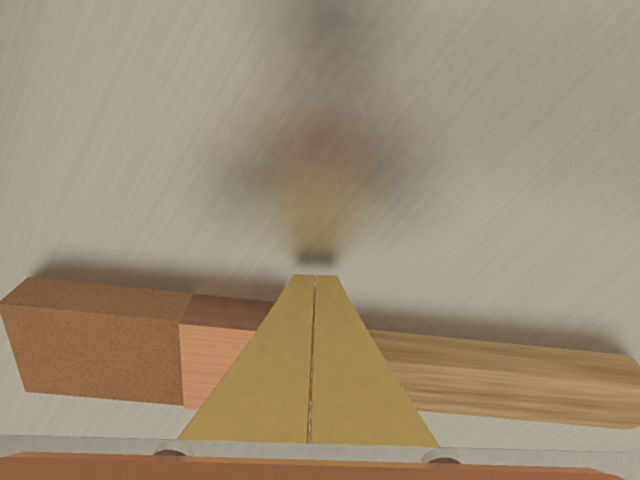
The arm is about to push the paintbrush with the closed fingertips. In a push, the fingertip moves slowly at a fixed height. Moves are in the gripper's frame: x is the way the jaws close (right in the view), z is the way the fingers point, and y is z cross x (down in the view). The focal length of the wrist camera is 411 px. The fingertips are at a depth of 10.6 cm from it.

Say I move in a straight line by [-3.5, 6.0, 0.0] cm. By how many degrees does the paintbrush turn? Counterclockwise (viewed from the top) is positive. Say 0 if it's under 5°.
29

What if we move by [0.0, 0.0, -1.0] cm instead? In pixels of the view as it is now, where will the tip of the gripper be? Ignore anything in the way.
[314, 306]
